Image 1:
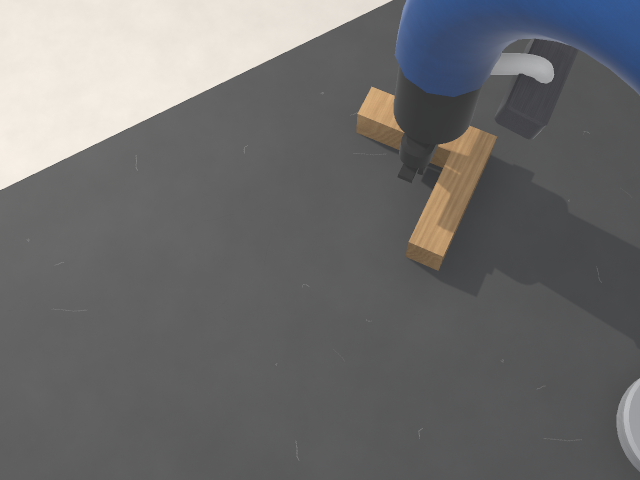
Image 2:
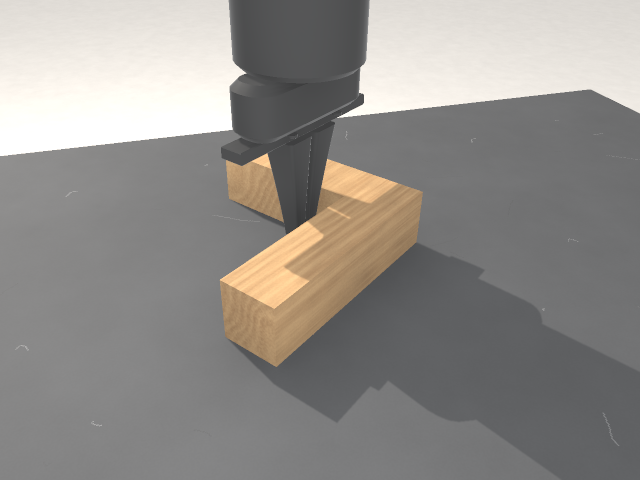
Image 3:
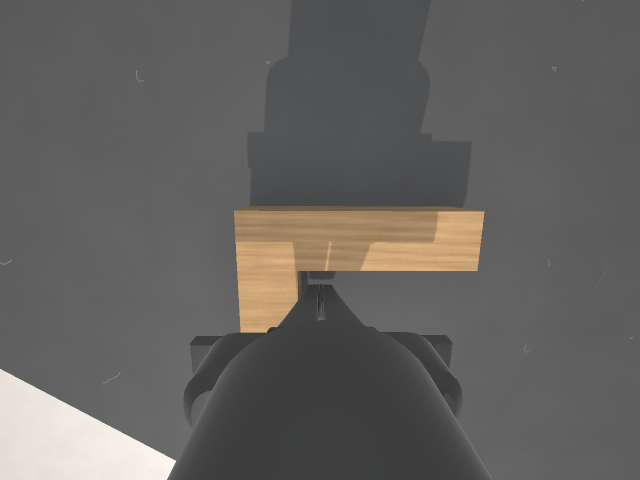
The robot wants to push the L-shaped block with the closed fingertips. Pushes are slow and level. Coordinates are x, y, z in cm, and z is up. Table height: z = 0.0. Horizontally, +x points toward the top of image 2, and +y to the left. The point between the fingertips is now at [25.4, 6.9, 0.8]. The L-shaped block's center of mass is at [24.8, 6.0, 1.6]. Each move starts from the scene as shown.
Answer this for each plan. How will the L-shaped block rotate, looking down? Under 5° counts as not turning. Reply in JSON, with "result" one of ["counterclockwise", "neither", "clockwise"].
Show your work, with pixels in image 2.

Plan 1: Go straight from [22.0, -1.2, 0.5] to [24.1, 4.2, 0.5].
Center of mass: [316, 225]
Path: [464, 275] to [351, 249]
The line of the push goes through the center of mass.
That leaves almost no lever to turn it.
Answer: {"result": "neither"}

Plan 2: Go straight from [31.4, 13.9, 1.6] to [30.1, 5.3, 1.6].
Center of mass: [316, 225]
Path: [187, 165] to [329, 177]
Looking along the push, its line passes 5.4 cm left of the center of mass.
Pushing on the left turns it clockwise.
Answer: {"result": "clockwise"}

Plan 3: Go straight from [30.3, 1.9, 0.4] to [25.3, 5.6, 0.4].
Center of mass: [316, 225]
Path: [384, 193] to [324, 237]
The line of the push goes through the center of mass.
That leaves almost no lever to turn it.
Answer: {"result": "neither"}

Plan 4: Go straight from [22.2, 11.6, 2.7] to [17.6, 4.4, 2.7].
Center of mass: [316, 225]
Path: [198, 233] to [354, 297]
Looking along the push, its line passes 5.2 cm right of the center of mass.
Pushing on the right turns it counterclockwise.
Answer: {"result": "counterclockwise"}

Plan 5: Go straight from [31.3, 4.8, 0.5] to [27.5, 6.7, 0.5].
Center of mass: [316, 225]
Path: [336, 183] to [304, 215]
Looking along the push, its line passes 1.8 cm right of the center of mass.
Pushing on the right turns it counterclockwise.
Answer: {"result": "counterclockwise"}

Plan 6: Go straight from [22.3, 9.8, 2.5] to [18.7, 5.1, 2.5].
Center of mass: [316, 225]
Path: [236, 236] to [338, 283]
Looking along the push, its line passes 4.2 cm right of the center of mass.
Pushing on the right turns it counterclockwise.
Answer: {"result": "counterclockwise"}

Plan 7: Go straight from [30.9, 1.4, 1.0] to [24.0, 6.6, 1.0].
Center of mass: [316, 225]
Path: [393, 179] to [305, 242]
The line of the push goes through the center of mass.
That leaves almost no lever to turn it.
Answer: {"result": "neither"}

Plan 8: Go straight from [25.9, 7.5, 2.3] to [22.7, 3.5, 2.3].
Center of mass: [316, 225]
Path: [288, 202] to [368, 237]
The line of the push goes through the center of mass.
That leaves almost no lever to turn it.
Answer: {"result": "neither"}
